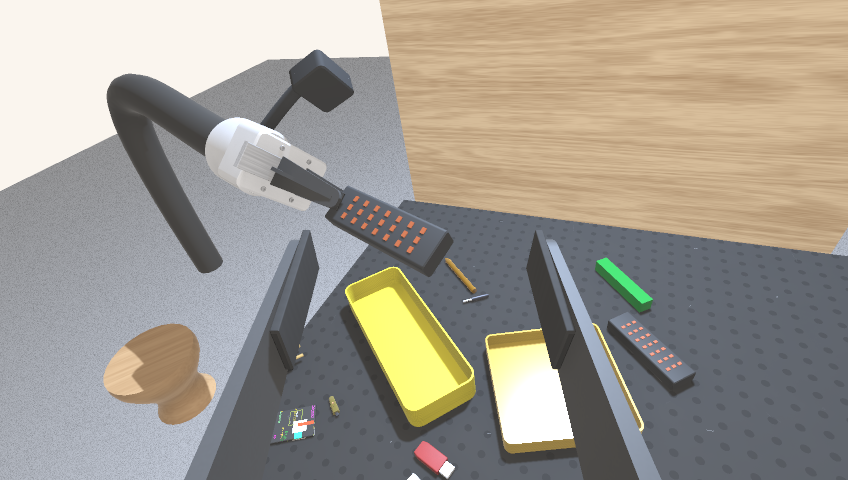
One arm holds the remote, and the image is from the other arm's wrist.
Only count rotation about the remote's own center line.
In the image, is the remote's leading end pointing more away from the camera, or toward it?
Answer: Toward
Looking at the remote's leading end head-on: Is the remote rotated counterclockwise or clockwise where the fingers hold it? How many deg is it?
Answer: Clockwise, 16°
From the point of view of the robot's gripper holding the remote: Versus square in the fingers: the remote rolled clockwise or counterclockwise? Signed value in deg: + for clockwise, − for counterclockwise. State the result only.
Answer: -16
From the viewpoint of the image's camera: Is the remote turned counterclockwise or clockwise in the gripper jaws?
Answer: Clockwise
